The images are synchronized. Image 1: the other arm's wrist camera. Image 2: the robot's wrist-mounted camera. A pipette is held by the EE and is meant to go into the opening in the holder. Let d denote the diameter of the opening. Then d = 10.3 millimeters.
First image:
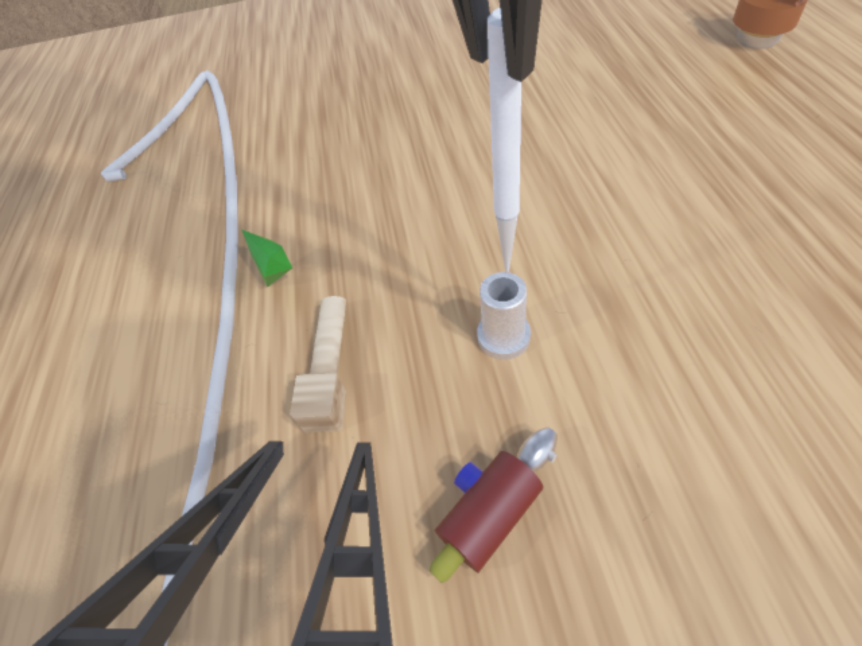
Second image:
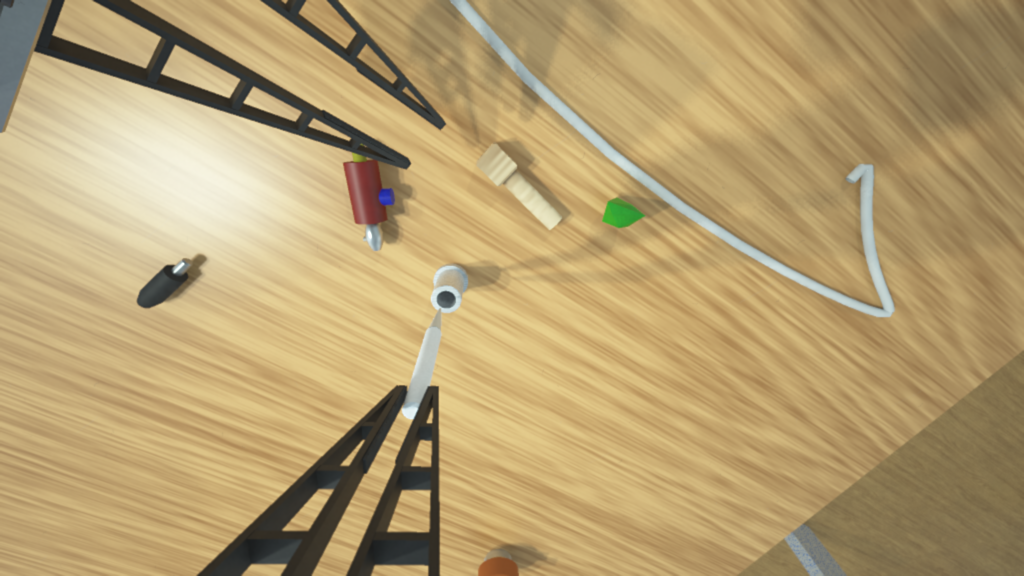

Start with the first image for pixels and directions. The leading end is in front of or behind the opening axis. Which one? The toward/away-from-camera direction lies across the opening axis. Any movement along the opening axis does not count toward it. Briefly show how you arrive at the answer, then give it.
The first image: leading end at (507, 270), opening at (503, 289)
The second image: leading end at (440, 309), opening at (446, 299)
Let g be the gap along the axis, d the offset away from the first image's camera, and s the offset to the right in the first image
s ≈ 1.4 mm
In the first image it looks 5.9 mm out along the axis: 0.62 g + 0.78 d = 5.9
In the second image it looks -1.7 mm across the axis (right is positive): 0.85 d - 0.53 s = -1.7
Solving: g = 10.9 mm, d = -1.1 mm
Answer: In front
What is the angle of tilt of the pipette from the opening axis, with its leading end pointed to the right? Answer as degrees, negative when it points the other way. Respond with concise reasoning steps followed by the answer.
Leading end at (507, 270)
50 mm back along its center line: (505, 131)
If it were straight, that would be at (506, 131)
The difference has a component of 0.6 px to the left
At about 4.29 px/mm, that's 0.6 / 4.29 = 0.1 mm
Its tail end leans asin(0.1 / 50) = 0° that way
Answer: 0
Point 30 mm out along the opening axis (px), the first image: (502, 224)
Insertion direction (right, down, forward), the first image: [0.11, 0.58, 0.81]
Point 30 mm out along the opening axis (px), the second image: (439, 327)
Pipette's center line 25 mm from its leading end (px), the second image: (433, 333)
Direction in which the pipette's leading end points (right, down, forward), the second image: [-0.05, -0.38, 0.92]
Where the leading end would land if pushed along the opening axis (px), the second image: (442, 299)
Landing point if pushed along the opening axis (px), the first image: (507, 292)
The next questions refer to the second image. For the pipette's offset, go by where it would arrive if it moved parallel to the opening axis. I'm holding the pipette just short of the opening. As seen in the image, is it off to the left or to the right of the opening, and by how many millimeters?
To the left, 1.7 mm
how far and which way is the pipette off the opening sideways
1.7 mm left
